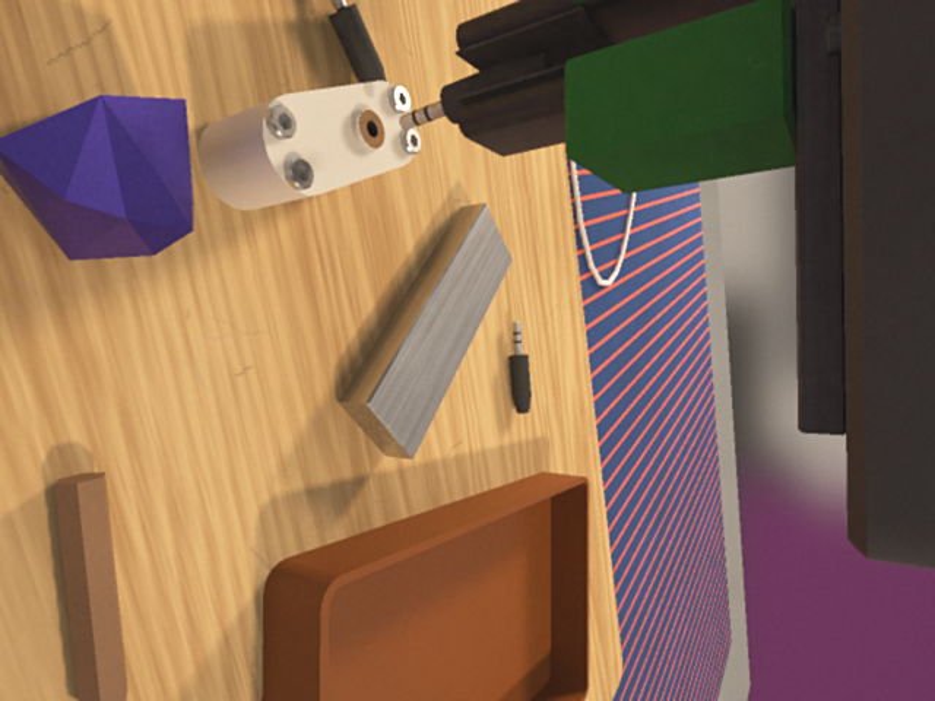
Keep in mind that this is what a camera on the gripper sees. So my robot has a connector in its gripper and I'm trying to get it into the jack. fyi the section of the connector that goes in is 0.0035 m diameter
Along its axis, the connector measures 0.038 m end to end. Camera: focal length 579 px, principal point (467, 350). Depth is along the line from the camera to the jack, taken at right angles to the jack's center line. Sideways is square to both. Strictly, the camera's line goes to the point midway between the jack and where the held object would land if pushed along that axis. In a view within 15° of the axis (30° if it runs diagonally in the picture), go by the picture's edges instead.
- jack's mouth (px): (372, 129)
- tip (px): (402, 123)
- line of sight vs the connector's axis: 55.2°
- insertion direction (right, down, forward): [-0.83, 0.01, 0.55]
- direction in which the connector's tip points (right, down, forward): [-0.83, 0.08, 0.55]
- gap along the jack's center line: 7.9 mm
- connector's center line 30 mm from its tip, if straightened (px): (515, 90)
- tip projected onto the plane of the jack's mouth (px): (377, 131)
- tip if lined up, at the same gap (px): (397, 121)

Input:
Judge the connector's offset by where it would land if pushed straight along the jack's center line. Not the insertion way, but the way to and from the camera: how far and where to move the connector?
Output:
1.6 mm closer to the camera

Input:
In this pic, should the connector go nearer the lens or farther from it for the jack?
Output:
Nearer

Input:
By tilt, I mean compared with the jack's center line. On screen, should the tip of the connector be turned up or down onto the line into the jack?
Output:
up

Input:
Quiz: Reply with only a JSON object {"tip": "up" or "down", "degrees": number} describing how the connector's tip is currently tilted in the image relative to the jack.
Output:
{"tip": "down", "degrees": 3.3}
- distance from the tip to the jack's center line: 1.8 mm
